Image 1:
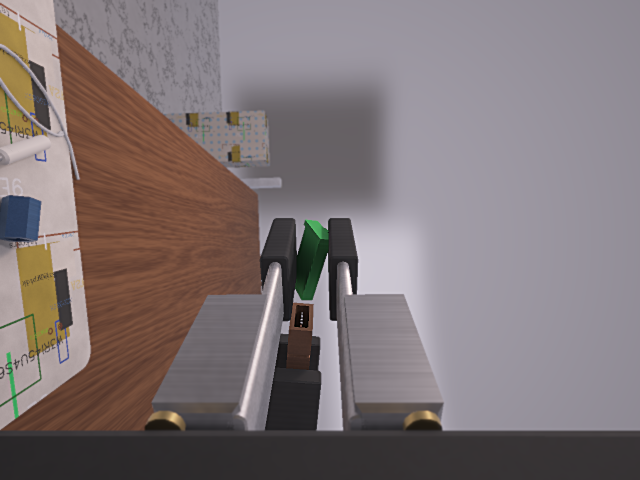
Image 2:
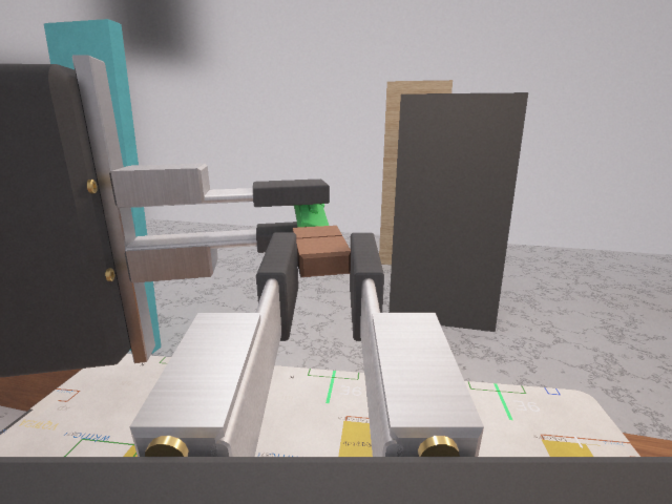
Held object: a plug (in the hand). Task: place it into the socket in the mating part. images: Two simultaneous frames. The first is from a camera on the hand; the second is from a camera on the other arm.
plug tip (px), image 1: [300, 290]
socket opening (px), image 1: [302, 315]
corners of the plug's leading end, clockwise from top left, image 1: [289, 279], [300, 280], [312, 300], [301, 300]
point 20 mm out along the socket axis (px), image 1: [305, 267]
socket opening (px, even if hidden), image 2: [315, 236]
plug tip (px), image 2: [314, 230]
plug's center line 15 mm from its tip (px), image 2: [310, 213]
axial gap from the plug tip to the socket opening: 10.3 mm
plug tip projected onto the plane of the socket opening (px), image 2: [318, 239]
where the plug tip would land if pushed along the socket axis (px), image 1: [299, 314]
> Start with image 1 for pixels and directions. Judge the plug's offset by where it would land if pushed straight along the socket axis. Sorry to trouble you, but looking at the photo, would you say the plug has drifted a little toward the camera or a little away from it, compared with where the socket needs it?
away
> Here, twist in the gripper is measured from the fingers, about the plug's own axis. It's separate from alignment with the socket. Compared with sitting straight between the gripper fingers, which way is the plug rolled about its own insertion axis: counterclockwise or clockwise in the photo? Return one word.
counterclockwise
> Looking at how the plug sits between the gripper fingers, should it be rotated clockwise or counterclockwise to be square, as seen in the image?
Clockwise
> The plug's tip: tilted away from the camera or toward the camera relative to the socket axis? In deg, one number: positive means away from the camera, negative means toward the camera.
0
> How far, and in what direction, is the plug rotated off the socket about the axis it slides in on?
23 degrees counterclockwise
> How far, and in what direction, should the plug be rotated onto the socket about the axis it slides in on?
23 degrees clockwise
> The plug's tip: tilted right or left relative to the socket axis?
left
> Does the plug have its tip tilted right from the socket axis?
no
